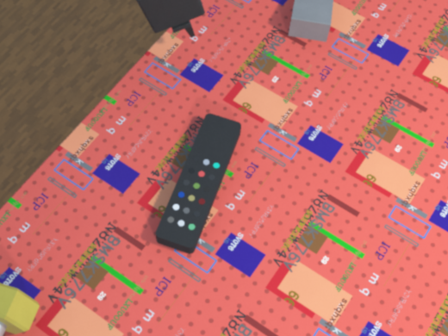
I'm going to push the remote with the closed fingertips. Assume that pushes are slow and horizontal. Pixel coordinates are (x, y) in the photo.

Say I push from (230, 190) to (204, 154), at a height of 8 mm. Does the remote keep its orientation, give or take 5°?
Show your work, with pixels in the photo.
In the photo, it goes mostly up.
The center of mass is at (200, 180).
The push's line passes right of the center of mass.
Pushing up, right of the center of mass, turns it counterclockwise.
Answer: No
